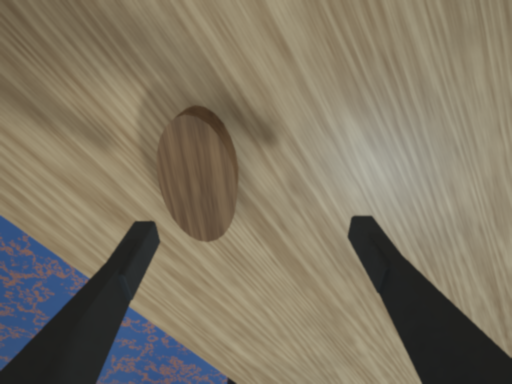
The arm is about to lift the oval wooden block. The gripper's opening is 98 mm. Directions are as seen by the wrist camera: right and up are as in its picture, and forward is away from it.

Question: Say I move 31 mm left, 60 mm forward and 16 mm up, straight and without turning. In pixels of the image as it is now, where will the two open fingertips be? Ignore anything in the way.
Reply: (147, 197) and (278, 194)

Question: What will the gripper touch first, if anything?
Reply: Nothing

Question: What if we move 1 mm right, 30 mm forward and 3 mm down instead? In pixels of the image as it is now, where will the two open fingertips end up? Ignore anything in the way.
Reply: (178, 228) and (332, 224)

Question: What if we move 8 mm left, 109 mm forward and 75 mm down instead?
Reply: (194, 292) and (297, 289)
